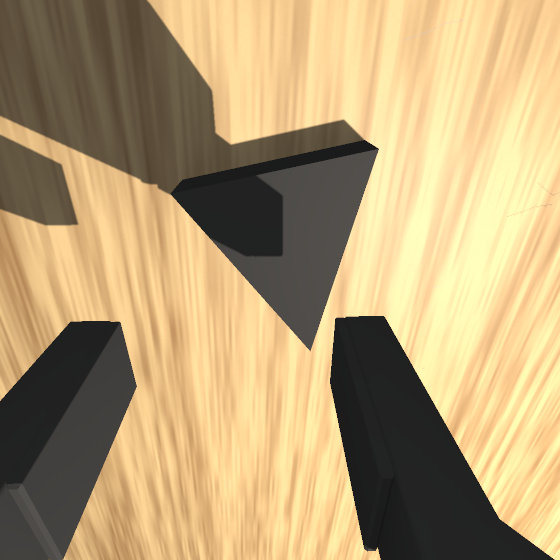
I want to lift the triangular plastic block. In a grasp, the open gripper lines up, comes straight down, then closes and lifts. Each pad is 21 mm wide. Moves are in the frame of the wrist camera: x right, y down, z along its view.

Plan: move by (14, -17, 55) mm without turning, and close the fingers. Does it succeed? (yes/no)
yes
